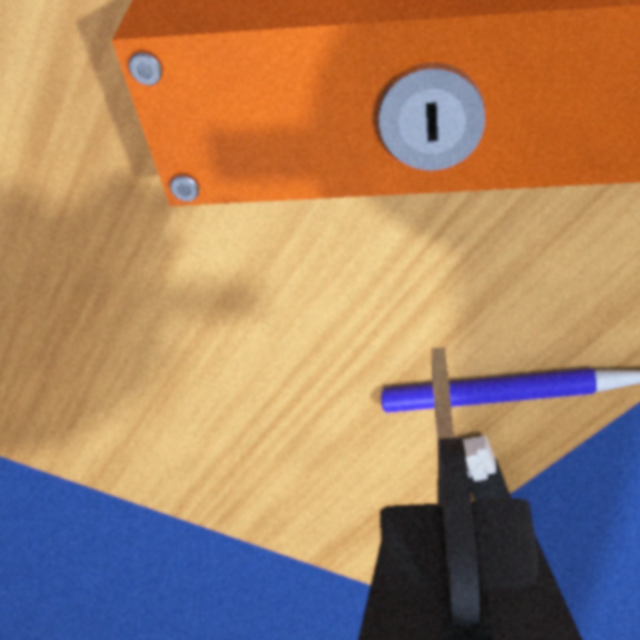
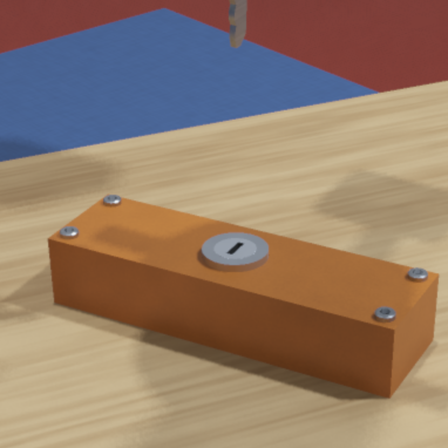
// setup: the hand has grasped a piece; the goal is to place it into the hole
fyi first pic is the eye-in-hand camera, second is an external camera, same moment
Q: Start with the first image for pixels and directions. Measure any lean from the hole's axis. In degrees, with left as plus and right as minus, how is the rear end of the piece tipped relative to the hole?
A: -3°
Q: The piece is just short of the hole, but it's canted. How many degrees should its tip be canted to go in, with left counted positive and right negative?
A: -3°
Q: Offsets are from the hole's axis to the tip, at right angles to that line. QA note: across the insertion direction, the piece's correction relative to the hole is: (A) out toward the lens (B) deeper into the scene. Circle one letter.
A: B
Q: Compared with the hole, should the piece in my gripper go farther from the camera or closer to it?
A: It should go farther from the camera.
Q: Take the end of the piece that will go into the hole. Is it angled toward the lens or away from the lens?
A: Toward the lens
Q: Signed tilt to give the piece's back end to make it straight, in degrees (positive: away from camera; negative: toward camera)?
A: -2°
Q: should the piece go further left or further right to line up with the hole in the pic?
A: further left
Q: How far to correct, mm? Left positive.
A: 0.7 mm
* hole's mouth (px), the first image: (432, 122)
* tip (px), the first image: (437, 353)
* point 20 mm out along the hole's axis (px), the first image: (432, 175)
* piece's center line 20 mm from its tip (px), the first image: (446, 452)
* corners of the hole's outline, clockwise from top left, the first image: (425, 102), (437, 101), (438, 141), (427, 142)
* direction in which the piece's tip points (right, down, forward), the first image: [-0.04, -0.82, 0.57]
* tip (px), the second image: (235, 46)
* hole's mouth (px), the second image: (235, 248)
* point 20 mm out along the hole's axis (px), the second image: (234, 195)
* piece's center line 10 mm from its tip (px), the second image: (236, 14)
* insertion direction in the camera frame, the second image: [0.01, 0.83, 0.55]
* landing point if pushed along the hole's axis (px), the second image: (238, 248)
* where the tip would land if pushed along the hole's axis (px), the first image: (435, 119)
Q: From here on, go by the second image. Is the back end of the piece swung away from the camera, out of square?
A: No
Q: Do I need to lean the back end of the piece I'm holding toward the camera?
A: No.
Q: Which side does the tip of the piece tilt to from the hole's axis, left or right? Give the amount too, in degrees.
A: 2 degrees left
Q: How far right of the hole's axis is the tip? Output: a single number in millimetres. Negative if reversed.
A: 1.0
